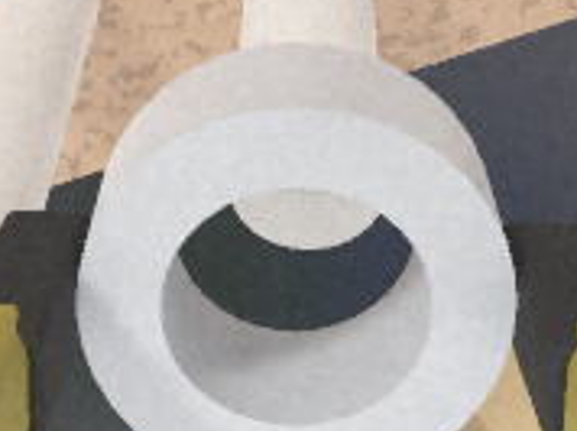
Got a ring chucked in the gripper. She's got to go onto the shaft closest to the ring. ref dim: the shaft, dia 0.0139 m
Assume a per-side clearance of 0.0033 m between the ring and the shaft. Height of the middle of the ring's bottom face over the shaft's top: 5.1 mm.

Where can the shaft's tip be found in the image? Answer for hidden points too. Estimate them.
(308, 184)
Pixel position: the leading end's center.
(295, 226)
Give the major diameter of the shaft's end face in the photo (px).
160
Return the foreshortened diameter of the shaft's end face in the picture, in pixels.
132
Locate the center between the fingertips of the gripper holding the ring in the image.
(295, 260)
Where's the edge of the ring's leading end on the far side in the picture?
(294, 392)
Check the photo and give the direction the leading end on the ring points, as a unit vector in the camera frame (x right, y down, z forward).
[0.00, -0.38, 0.92]
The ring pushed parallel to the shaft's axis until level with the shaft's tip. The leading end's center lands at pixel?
(295, 191)
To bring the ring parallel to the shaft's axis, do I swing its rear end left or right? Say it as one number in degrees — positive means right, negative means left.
-1
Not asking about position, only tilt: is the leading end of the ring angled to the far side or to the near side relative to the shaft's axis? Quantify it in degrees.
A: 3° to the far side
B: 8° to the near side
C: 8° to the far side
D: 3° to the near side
C
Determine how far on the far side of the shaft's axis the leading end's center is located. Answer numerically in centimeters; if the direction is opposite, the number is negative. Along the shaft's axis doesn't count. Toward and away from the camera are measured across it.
0.07
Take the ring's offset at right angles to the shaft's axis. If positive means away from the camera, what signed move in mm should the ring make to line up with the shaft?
-0.7 mm
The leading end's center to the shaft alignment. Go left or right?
Right
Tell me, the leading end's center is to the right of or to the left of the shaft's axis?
Left
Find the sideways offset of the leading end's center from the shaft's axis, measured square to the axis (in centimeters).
0.13
